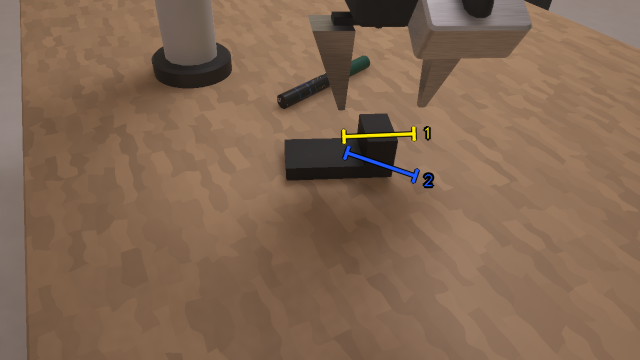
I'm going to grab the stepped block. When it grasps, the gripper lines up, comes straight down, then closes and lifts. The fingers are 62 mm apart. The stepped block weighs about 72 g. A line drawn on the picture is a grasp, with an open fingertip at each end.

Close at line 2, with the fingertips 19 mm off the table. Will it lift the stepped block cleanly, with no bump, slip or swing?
No.
